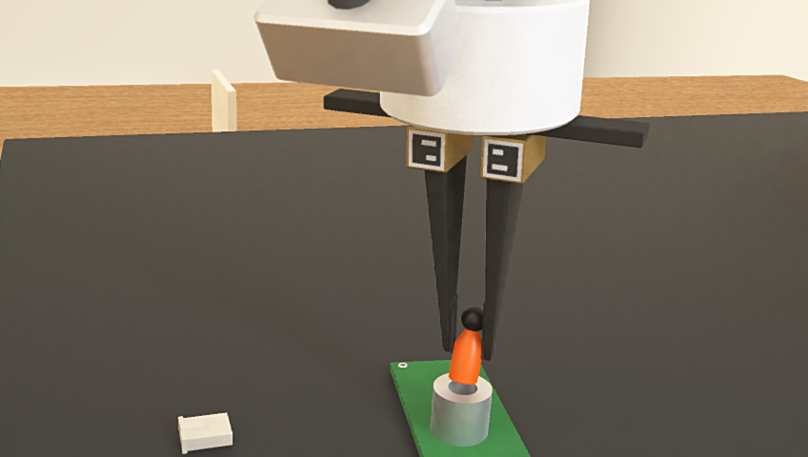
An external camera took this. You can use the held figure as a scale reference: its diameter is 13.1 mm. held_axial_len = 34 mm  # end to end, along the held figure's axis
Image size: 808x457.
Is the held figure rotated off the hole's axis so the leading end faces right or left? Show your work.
Leading end at [462, 380]
30 mm back along its center line: [475, 315]
If it were straight, that would be at [468, 319]
The difference has a component of 6.6 px right
At about 2.29 px/mm, that's 6.6 / 2.29 = 2.9 mm
Its rear end leans asin(2.9 / 30) = 6° that way, so its leading end points left
Answer: Left
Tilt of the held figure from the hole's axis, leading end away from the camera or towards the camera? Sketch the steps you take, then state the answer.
If it were straight, the held figure would be seen about 60° from end-on
It's seen about 76° from end-on
Its rear end leans 76 - 60 = 16° away from the camera, so its leading end points towards the camera
Answer: Towards
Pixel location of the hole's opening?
[462, 387]
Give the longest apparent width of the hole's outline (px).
30 px
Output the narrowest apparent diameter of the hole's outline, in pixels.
15 px
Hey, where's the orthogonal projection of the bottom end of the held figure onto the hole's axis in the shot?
[463, 378]
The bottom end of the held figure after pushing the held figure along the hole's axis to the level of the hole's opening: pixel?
[461, 389]
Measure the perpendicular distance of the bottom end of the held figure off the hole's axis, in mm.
1.8 mm
